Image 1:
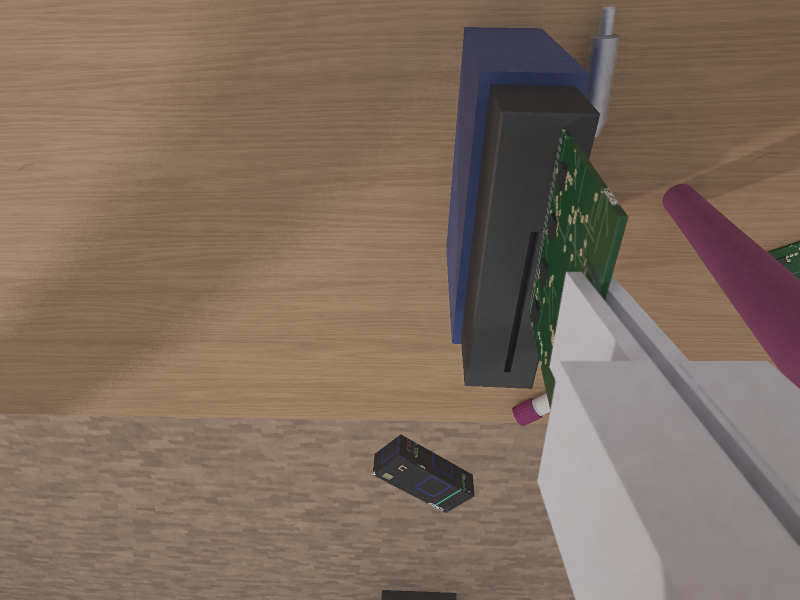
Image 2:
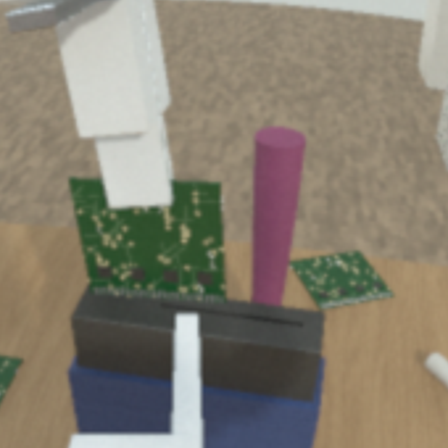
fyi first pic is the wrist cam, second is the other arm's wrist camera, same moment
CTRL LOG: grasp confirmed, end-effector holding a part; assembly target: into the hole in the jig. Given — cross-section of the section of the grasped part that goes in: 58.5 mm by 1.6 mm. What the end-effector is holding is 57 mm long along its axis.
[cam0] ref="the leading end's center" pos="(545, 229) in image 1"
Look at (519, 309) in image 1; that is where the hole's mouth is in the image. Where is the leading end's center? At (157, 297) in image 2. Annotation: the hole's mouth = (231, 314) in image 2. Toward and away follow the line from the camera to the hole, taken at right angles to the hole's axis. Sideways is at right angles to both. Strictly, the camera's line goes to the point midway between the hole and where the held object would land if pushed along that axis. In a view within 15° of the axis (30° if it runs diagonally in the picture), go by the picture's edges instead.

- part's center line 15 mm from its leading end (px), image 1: (554, 253)
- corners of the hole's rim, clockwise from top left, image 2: (161, 303), (302, 322), (302, 326), (160, 306)
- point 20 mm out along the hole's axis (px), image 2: (233, 275)
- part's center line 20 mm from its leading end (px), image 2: (152, 259)
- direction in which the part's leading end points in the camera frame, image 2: [0.07, 0.71, 0.71]
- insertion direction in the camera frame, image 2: [0.00, 0.73, 0.68]
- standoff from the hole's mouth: 2 mm
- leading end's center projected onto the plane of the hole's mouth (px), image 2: (157, 300)
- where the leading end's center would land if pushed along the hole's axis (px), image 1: (544, 226)
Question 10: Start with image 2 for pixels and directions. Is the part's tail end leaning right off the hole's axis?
no
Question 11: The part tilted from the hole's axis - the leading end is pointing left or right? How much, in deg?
4.0° right
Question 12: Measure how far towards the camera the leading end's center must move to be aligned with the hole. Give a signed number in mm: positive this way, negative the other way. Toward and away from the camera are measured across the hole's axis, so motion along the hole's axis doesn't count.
9
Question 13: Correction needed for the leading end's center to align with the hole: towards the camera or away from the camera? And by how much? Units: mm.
9 mm towards
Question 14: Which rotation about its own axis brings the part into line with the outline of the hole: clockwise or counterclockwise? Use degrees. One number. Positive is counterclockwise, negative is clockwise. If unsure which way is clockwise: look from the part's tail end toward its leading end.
-0.7
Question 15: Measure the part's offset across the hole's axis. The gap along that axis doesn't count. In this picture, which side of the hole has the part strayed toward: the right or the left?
It has strayed toward the left.
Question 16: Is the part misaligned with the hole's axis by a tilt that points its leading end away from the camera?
yes
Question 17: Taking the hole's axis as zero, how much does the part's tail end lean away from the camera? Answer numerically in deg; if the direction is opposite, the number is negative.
-1.9
